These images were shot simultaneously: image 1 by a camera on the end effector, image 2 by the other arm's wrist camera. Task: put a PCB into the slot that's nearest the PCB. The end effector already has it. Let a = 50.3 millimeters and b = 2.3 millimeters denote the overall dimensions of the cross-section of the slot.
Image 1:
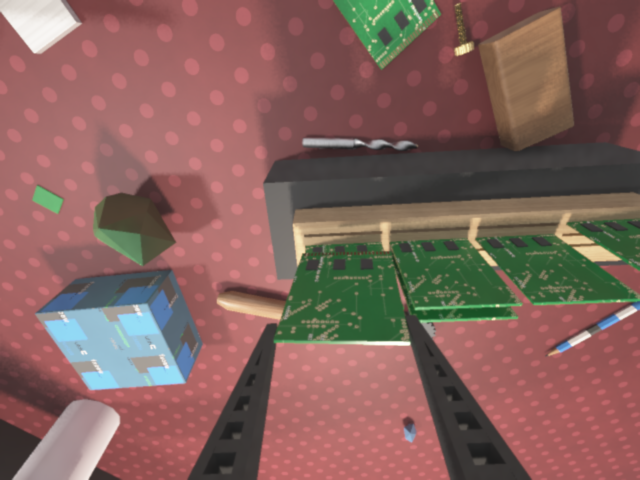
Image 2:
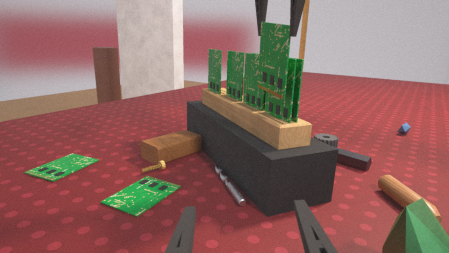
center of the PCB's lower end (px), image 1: (345, 253)
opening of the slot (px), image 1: (343, 234)
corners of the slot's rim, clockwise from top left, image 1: (304, 234), (382, 230), (382, 233), (304, 237)
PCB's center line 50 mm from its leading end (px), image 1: (342, 308)
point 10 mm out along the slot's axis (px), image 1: (344, 241)
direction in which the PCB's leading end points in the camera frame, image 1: [0.10, -0.43, 0.90]
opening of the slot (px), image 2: (270, 117)
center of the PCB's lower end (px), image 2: (270, 93)
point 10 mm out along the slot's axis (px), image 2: (270, 108)
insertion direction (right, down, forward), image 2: [-0.03, 0.96, 0.29]
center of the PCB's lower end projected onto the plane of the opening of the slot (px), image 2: (268, 118)
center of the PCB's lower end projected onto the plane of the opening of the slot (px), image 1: (343, 231)
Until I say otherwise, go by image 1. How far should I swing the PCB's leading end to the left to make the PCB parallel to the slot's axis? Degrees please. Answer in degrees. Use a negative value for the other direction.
5
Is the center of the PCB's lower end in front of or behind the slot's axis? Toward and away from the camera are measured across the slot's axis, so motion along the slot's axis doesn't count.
in front
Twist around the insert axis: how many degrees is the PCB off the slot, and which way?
2°, counterclockwise
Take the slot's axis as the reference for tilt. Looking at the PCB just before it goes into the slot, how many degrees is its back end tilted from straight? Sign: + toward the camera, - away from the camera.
+4°
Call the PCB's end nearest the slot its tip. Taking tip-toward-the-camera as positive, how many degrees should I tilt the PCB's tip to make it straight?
4 degrees
